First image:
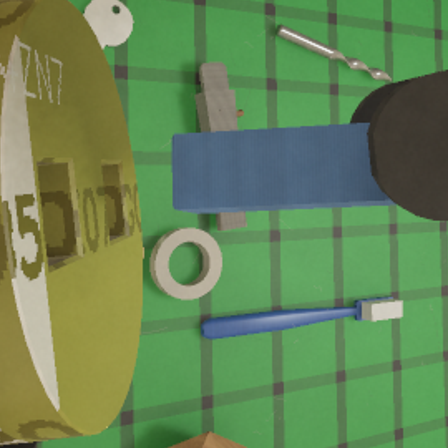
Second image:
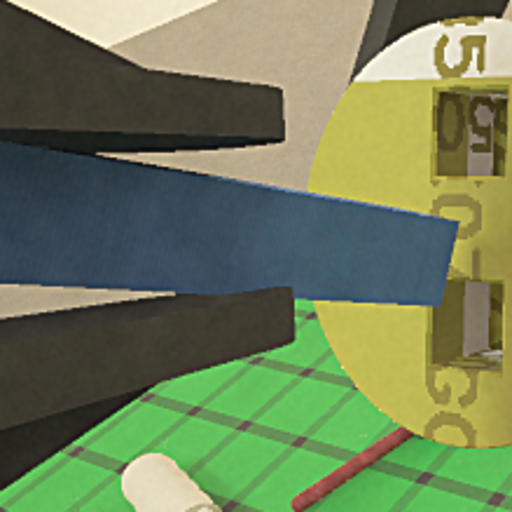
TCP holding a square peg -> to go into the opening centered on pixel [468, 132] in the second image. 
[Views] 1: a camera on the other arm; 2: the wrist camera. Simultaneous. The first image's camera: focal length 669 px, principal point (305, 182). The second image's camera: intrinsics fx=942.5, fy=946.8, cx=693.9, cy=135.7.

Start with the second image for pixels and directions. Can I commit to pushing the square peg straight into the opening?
Not yet. Swing the square peg's rear end 9 deg down in the image and 3 deg towards the camera, pivoting on its tip. Twist it 8 deg counterclockwise, as seen from its rear end. Move the square peg 12.7 mm up in the image and 1.8 mm away from the camera. Then slide it straight in.
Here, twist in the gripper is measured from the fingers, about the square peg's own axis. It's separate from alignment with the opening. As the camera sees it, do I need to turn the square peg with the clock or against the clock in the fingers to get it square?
against
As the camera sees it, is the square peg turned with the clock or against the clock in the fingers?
with
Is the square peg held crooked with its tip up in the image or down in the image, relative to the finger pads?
down
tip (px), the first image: (182, 175)
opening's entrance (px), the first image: (61, 211)
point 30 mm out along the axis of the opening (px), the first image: (373, 179)
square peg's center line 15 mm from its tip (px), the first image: (312, 169)
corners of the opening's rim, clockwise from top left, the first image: (38, 161), (72, 162), (82, 253), (49, 267)
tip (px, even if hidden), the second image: (421, 256)
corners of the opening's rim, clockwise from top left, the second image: (435, 90), (505, 88), (503, 176), (433, 175)
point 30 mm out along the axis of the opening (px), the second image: (235, 115)
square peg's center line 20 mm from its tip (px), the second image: (246, 235)
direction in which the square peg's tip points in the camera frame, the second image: [0.45, 0.19, 0.87]
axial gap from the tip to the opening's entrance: 9.9 mm
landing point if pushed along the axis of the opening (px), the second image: (483, 249)
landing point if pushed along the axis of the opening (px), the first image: (96, 184)
